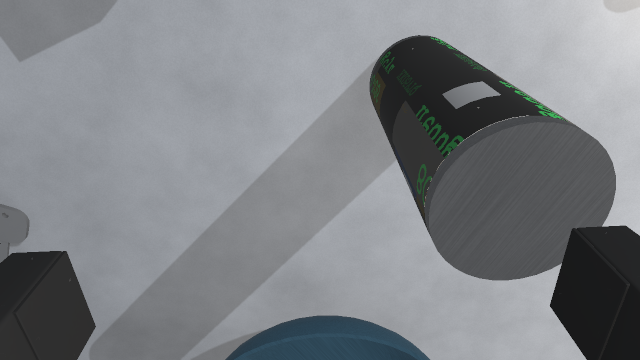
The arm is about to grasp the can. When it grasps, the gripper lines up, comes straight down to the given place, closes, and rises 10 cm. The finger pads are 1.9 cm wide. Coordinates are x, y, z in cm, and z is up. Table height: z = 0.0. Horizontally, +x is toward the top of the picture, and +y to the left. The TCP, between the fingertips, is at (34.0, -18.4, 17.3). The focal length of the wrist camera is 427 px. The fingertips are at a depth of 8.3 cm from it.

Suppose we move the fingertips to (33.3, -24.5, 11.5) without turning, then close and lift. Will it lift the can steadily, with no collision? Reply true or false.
true

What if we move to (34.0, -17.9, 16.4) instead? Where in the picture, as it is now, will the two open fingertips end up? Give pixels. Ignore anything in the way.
(77, 263) and (517, 243)

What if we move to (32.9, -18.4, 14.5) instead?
(142, 248) and (494, 232)
